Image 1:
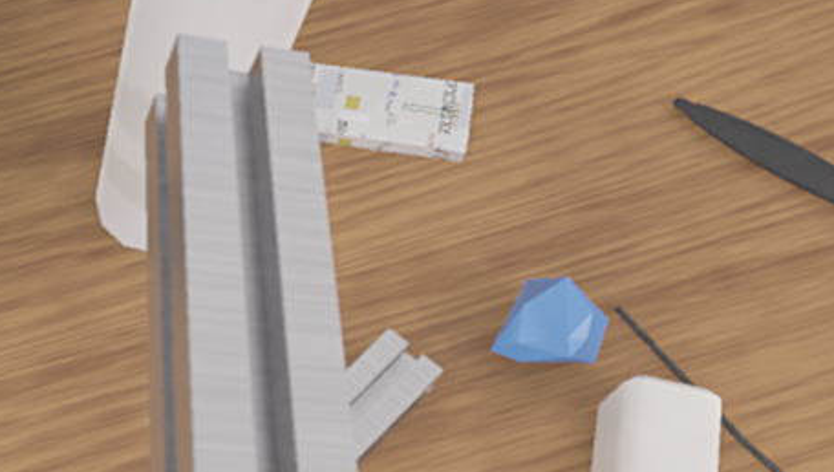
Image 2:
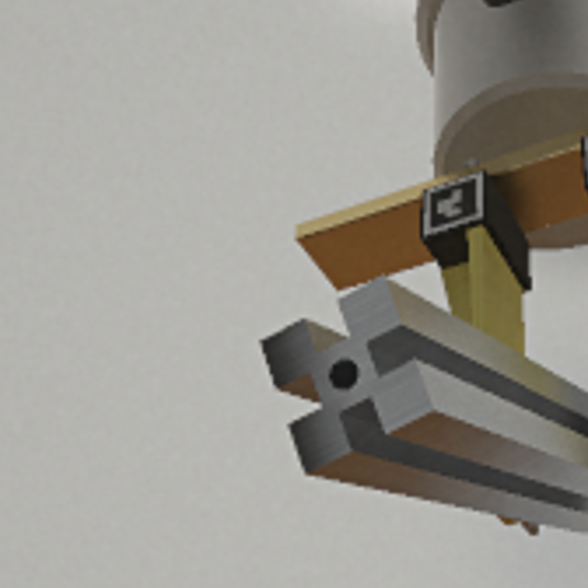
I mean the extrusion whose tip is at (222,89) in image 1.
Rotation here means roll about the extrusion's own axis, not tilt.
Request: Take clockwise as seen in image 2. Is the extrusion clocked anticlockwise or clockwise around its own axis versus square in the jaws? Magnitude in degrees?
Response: 11° anticlockwise
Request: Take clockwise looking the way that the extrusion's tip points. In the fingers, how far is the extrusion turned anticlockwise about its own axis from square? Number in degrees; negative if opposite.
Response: -11
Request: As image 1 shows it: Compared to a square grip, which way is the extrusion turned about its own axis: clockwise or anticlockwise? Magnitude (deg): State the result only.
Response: 11° clockwise
